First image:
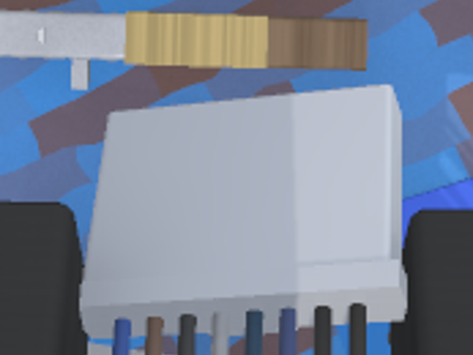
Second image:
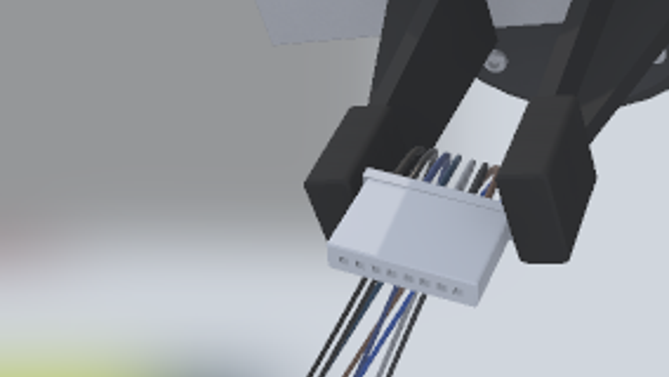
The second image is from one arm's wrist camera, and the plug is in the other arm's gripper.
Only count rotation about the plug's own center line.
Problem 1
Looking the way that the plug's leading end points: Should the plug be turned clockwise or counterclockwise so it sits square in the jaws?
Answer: clockwise
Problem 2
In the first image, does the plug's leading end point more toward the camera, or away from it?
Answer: away
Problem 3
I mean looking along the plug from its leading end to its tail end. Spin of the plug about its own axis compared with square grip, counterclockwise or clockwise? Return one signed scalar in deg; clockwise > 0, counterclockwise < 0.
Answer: 17
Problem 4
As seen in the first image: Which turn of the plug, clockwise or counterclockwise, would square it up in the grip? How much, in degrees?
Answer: clockwise, 17°
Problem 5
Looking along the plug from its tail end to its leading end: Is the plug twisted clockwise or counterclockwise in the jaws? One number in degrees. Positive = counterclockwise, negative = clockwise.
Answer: 17
